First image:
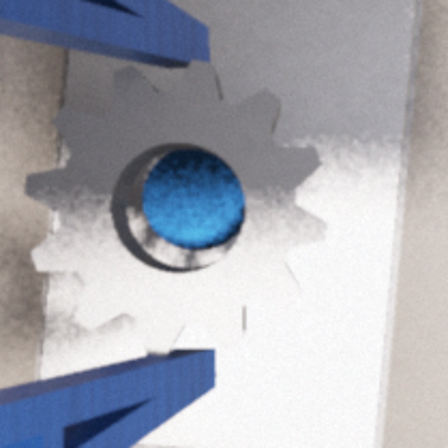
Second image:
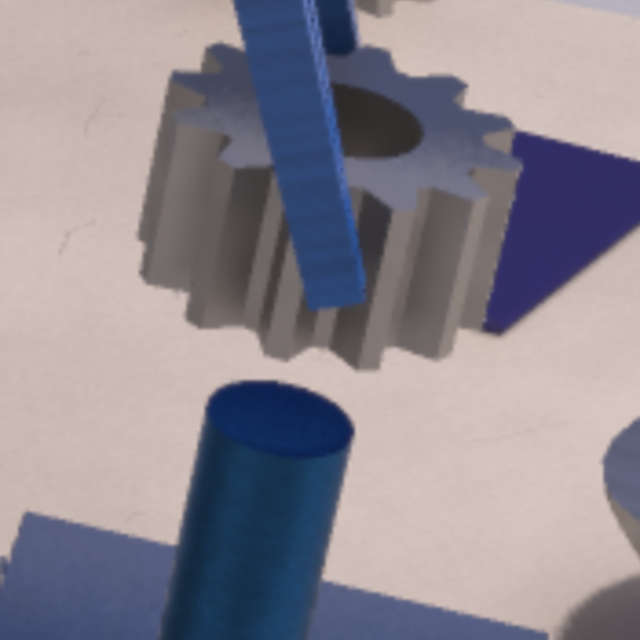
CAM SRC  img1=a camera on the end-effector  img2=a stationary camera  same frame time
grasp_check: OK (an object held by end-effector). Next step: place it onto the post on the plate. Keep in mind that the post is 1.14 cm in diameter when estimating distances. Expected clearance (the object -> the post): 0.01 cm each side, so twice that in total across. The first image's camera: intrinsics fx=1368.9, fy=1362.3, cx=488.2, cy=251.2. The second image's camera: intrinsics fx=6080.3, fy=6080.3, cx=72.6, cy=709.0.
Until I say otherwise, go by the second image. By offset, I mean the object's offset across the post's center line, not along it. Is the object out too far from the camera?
No

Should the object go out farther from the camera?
Yes

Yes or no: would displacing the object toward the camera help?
No
